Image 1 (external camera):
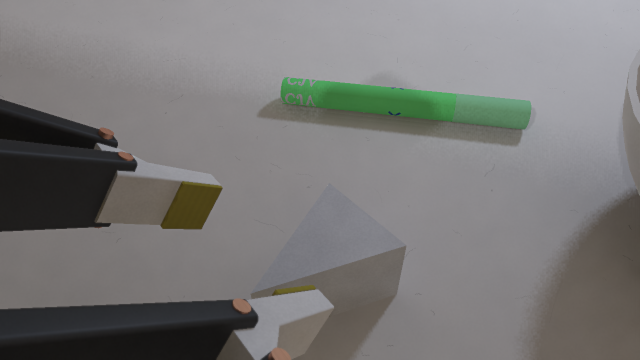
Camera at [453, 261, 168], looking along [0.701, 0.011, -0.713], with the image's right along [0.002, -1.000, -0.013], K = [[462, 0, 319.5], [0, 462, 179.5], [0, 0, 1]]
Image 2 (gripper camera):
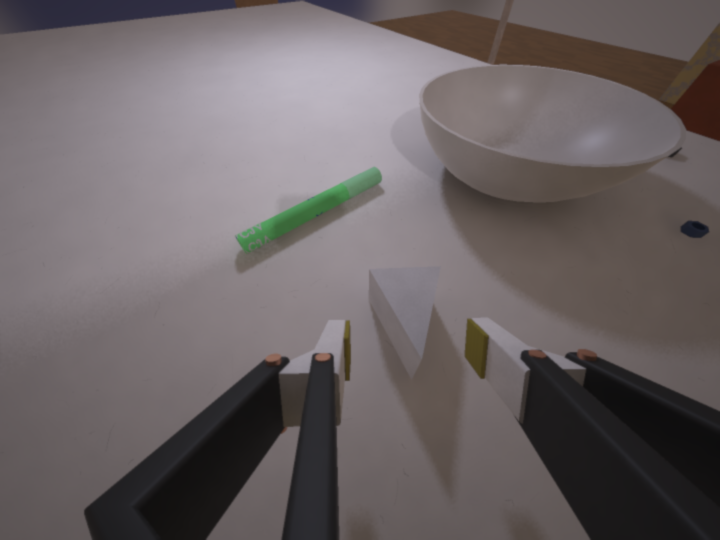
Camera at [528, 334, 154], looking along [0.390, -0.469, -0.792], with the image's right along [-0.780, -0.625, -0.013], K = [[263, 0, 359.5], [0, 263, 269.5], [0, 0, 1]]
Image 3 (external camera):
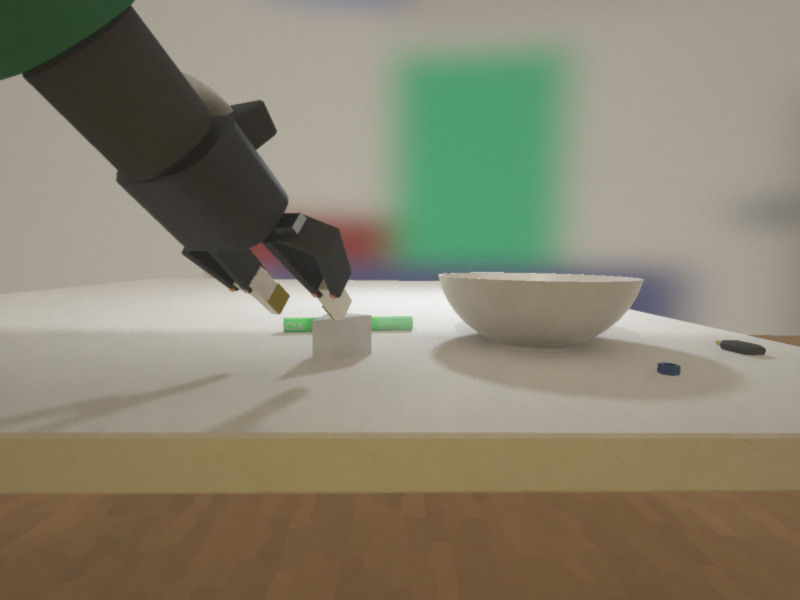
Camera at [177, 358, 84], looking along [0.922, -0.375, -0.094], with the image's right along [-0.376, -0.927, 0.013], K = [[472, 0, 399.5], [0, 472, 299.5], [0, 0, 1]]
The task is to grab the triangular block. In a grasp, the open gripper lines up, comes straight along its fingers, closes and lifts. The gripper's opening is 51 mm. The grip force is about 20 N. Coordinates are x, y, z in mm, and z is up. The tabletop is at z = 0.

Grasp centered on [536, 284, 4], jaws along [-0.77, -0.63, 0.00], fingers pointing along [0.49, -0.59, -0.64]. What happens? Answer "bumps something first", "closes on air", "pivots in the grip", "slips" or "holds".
bumps something first
